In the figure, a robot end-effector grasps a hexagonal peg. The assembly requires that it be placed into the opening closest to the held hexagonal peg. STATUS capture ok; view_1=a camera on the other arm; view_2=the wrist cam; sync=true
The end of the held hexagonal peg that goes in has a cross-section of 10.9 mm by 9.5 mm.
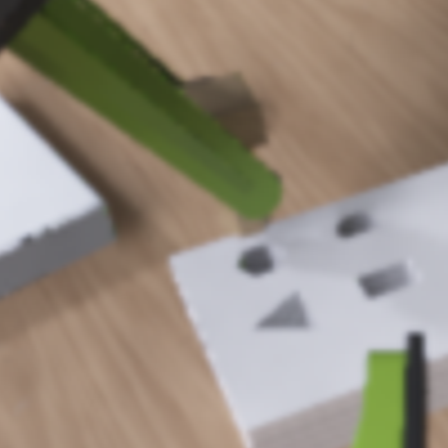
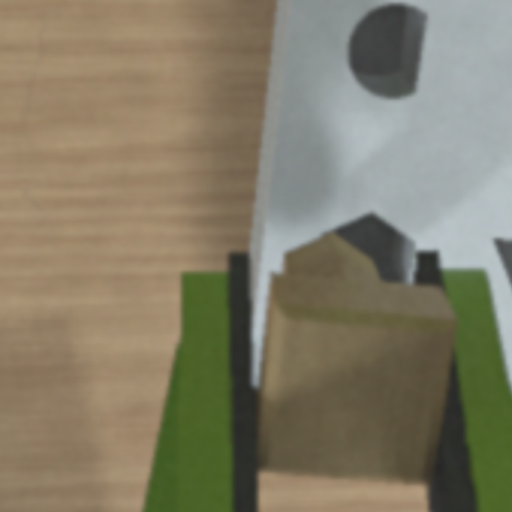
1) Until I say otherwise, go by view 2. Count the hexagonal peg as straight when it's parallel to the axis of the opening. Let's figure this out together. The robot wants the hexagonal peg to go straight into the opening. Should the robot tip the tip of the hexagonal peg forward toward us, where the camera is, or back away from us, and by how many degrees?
Forward toward us, 2 degrees.
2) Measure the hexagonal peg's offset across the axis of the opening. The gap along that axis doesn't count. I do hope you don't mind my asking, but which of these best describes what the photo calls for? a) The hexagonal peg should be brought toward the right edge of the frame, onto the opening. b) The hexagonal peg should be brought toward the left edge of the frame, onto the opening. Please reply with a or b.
a
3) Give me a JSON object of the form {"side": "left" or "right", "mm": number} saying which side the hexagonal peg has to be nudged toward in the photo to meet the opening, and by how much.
{"side": "right", "mm": 5}
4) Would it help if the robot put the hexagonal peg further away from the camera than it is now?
Yes
